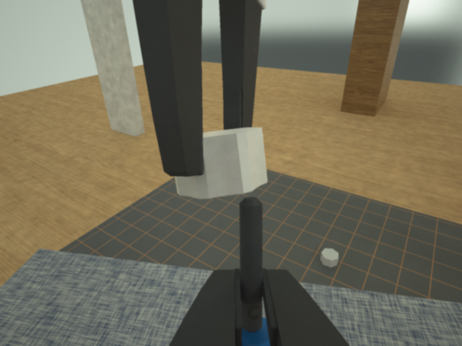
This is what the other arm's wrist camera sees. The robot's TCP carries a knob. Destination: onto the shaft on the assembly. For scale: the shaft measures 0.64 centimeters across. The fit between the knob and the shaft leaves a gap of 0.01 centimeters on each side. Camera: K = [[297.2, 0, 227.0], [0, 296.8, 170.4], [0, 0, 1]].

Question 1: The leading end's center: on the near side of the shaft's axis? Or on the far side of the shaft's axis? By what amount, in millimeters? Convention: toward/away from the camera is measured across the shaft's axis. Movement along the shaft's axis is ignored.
far side, 0.3 mm

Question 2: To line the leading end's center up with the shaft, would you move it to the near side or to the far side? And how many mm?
near side, 0.3 mm

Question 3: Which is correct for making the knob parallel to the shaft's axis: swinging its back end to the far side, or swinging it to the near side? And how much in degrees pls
far side, 3.4°

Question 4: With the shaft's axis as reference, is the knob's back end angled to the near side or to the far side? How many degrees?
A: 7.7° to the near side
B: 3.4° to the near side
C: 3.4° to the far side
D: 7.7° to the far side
B

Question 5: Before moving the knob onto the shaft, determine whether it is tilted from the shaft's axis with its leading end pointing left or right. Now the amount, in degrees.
right, 6.3°

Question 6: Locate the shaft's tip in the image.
[250, 198]

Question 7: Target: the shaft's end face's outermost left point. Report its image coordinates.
[244, 198]

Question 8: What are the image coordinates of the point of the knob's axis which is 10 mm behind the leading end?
[217, 149]

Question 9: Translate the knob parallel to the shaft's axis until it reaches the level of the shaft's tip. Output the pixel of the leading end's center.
[222, 198]

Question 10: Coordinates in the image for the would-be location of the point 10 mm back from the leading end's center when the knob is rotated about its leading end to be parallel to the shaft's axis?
[221, 149]

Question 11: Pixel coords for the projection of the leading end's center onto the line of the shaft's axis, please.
[250, 185]
